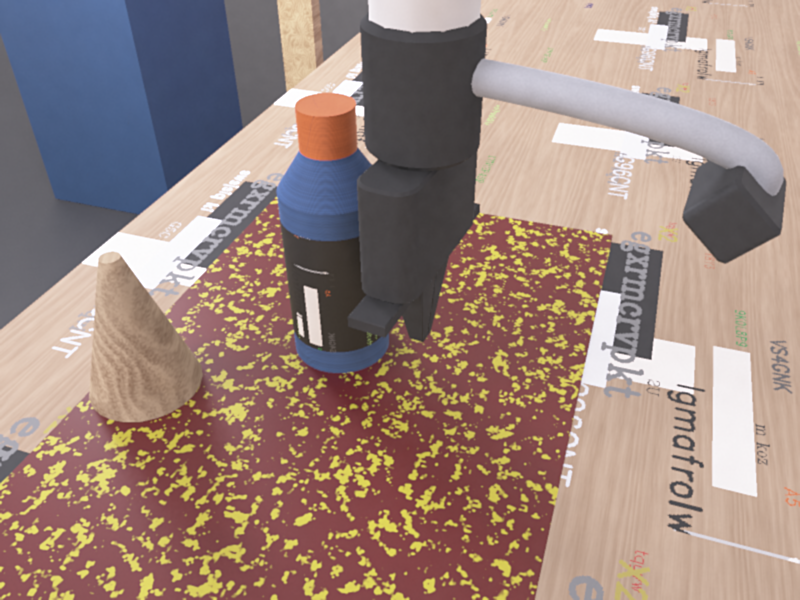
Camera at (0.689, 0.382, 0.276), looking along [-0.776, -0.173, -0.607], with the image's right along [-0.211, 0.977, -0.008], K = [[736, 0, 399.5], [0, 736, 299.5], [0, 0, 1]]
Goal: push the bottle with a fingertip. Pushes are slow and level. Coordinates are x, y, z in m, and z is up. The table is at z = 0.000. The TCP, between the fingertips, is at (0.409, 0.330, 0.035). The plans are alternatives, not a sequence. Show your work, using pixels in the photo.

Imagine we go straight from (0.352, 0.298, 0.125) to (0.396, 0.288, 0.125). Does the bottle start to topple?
Center of mass: (336, 254)
Path: (380, 117) to (336, 154)
The push is 0.125 m up, and the edge of the base is 0.027 m past the center of mass.
Tipping takes table friction over about 0.2, and most tables have more.
Answer: Yes

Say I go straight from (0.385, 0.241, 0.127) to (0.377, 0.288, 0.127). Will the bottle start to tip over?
Center of mass: (336, 254)
Path: (248, 131) to (347, 133)
The push is 0.127 m up, and the edge of the base is 0.027 m past the center of mass.
Tipping takes table friction over about 0.2, and most tables have more.
Answer: Yes.
